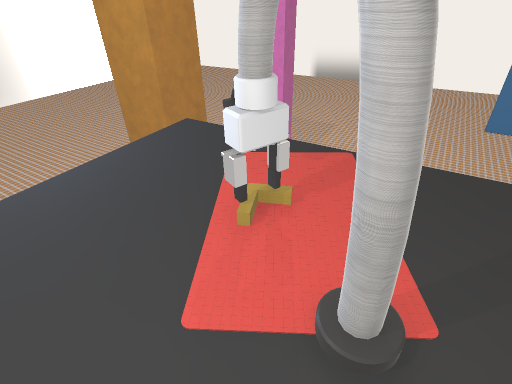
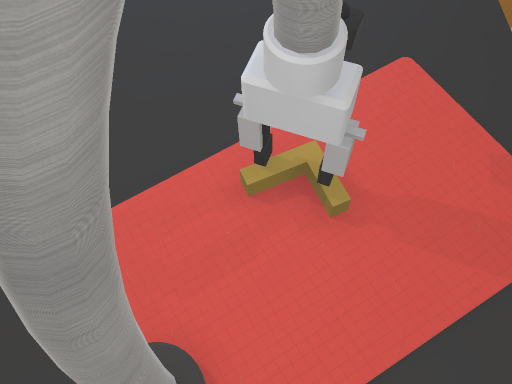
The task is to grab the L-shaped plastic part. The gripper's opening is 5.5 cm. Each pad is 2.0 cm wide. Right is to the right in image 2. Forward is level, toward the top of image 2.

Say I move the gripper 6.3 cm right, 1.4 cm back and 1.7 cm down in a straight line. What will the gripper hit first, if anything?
The L-shaped plastic part
